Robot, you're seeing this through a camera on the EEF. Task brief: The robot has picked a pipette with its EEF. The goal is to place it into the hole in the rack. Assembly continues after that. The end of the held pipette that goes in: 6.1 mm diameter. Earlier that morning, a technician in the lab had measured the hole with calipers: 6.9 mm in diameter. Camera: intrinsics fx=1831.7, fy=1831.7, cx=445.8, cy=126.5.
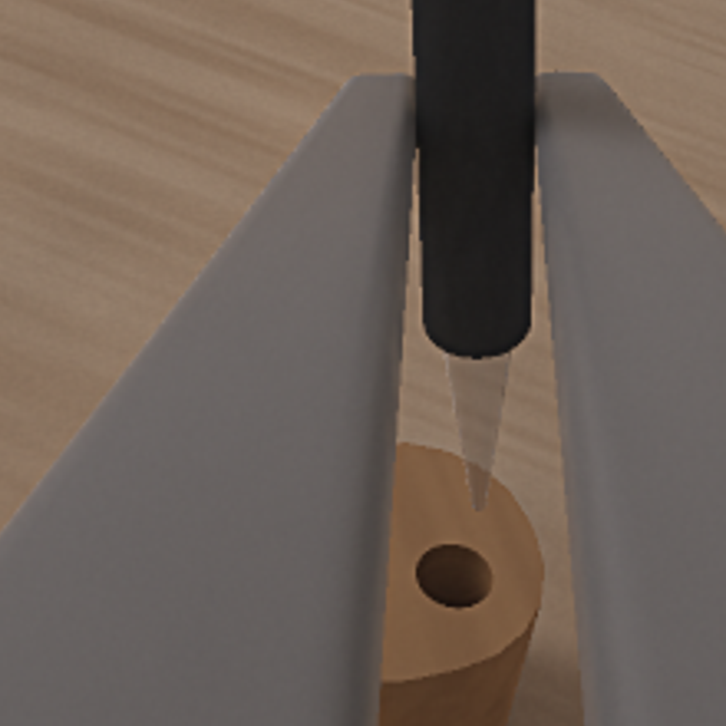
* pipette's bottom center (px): (479, 505)
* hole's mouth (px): (454, 575)
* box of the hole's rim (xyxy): [415, 544, 493, 608]
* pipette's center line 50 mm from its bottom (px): (474, 46)
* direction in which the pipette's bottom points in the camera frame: [0.02, 0.78, 0.62]
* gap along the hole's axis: 5.6 mm

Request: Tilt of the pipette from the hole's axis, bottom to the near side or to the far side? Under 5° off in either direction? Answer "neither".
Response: neither

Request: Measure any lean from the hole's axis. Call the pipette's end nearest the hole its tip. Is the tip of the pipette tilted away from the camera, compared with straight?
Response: Yes

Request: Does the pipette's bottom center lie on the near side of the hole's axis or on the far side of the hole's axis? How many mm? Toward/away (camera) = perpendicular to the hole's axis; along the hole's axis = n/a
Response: far side, 3.6 mm

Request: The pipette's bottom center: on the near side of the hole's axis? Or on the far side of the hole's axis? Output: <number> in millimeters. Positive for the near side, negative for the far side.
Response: -3.6

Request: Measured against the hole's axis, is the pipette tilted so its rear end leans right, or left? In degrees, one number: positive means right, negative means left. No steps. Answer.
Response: -9

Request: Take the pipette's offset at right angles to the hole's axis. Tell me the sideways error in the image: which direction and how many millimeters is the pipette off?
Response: Right, 0.7 mm

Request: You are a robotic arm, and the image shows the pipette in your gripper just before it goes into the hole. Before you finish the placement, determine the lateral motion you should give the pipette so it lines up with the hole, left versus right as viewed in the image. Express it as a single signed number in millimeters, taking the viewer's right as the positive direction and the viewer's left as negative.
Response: -0.7 mm
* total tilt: 9°
